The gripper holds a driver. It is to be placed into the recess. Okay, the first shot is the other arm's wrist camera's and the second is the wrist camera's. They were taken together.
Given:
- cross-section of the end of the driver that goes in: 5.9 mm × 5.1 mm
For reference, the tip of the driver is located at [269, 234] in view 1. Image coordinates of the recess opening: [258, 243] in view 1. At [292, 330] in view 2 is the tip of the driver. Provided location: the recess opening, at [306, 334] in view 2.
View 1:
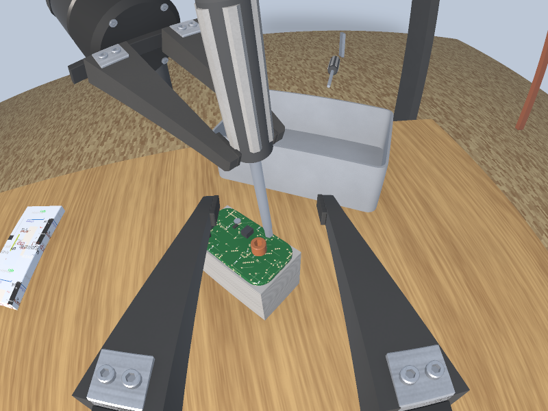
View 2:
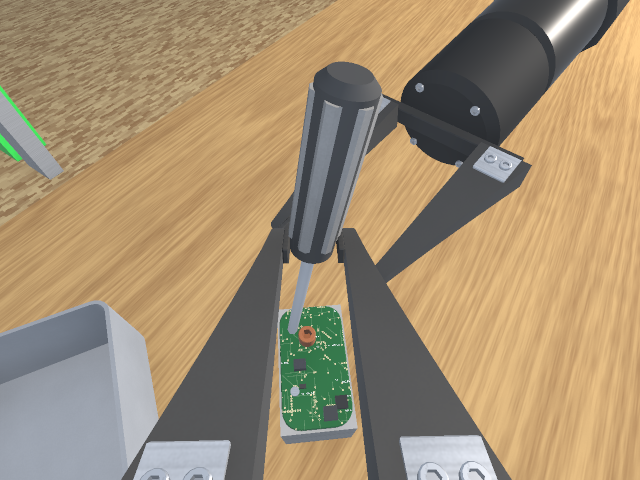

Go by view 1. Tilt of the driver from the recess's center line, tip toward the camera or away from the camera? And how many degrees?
away, 9°
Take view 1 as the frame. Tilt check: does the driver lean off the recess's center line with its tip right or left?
right
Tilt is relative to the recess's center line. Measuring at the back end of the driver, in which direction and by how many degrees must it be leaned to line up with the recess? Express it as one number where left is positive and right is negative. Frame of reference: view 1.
-4°
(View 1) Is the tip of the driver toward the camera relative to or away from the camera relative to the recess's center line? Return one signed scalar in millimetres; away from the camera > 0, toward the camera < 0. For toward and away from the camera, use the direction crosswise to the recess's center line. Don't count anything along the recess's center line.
4.4
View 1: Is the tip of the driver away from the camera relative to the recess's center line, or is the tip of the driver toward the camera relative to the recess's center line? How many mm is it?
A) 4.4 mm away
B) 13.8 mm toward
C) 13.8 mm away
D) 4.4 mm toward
A
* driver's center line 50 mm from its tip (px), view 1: [260, 189]
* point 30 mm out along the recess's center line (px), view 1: [254, 212]
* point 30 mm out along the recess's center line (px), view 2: [305, 314]
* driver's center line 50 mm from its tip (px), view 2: [302, 285]
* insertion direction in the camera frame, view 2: [-0.01, 0.58, 0.82]
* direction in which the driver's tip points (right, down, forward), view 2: [-0.16, 0.64, 0.75]
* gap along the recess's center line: 2.4 mm
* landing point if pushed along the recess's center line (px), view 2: [292, 331]
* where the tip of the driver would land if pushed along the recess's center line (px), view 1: [269, 236]
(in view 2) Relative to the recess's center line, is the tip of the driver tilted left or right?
left
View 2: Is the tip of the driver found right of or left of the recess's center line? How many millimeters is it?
left, 8.5 mm
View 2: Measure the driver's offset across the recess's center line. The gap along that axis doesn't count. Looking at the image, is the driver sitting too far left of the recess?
Yes
